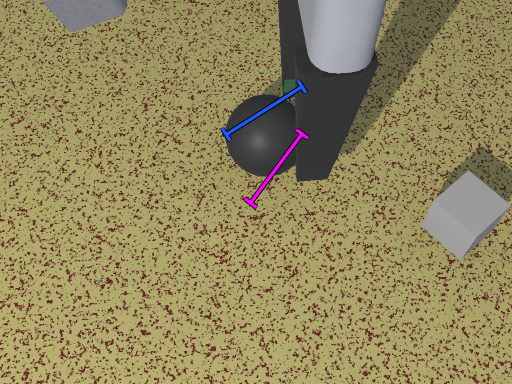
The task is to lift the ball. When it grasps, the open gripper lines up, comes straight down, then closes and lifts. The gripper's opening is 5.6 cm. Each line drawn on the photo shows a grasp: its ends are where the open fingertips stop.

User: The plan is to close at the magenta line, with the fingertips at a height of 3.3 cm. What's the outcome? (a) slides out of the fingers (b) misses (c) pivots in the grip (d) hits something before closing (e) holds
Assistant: d
